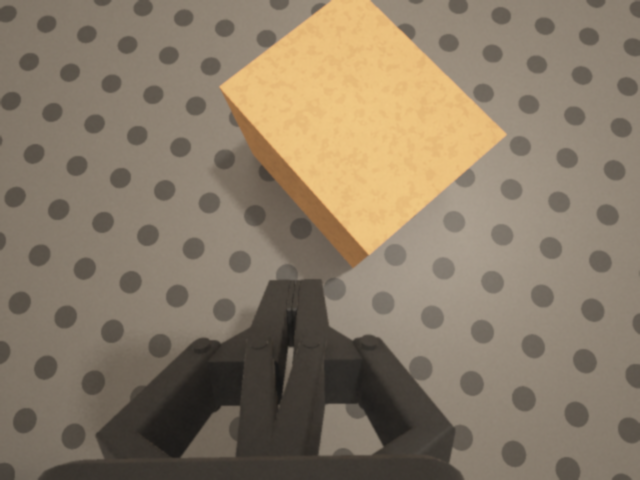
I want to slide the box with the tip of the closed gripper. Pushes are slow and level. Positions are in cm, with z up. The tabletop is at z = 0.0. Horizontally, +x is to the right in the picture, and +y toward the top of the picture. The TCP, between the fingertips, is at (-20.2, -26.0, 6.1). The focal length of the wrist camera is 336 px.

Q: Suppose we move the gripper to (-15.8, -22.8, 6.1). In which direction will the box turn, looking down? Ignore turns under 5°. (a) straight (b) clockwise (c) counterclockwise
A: c

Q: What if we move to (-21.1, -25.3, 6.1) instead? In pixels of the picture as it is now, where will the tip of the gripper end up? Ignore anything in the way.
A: (272, 280)

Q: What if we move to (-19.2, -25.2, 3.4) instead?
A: (323, 280)

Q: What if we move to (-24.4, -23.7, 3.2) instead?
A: (214, 247)

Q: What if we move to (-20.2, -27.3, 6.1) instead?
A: (295, 334)

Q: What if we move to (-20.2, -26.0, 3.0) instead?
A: (301, 296)

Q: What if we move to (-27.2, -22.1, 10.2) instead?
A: (31, 157)
